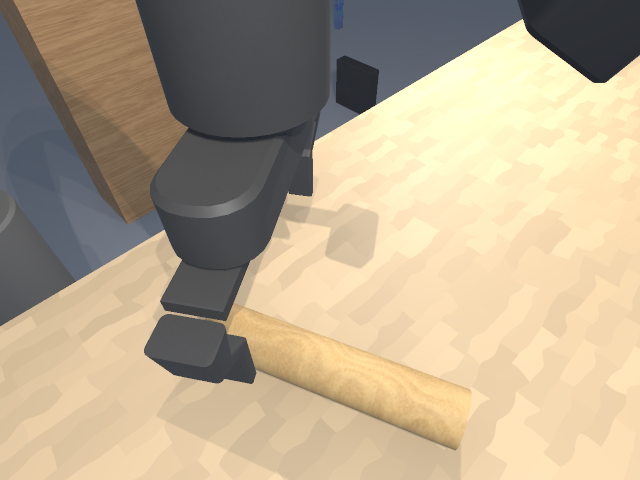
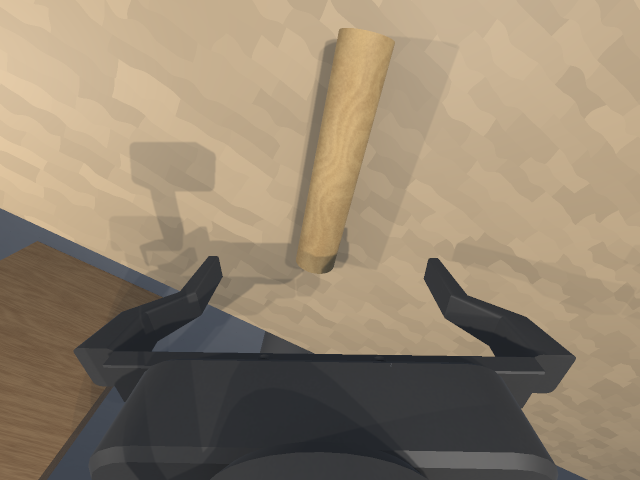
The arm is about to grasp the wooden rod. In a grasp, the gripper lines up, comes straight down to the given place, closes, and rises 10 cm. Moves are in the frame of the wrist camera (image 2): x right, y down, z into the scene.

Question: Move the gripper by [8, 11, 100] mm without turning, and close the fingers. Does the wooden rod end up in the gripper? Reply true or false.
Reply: false

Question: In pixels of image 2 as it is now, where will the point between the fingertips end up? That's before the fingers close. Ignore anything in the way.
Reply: [330, 268]
